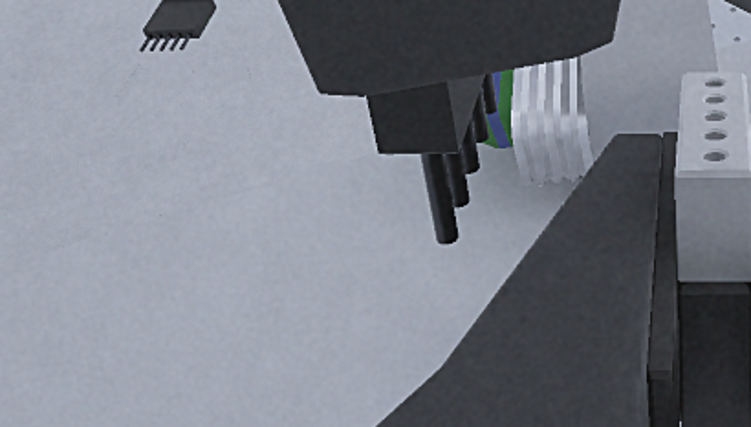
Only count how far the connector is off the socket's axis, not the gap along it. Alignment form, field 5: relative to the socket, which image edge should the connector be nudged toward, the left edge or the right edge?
Right edge

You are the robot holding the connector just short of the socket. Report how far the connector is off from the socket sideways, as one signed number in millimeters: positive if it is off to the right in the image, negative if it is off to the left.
-17.9 mm

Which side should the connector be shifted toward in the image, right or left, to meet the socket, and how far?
Right, 17.9 mm

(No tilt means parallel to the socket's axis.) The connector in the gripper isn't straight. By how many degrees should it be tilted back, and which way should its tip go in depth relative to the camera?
11°, tip toward the camera

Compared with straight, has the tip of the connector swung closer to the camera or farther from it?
farther

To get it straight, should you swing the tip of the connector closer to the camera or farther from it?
closer

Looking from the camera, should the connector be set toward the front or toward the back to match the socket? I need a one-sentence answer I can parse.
It should be set toward the back.

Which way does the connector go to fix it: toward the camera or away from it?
Away from the camera, 9.8 mm.
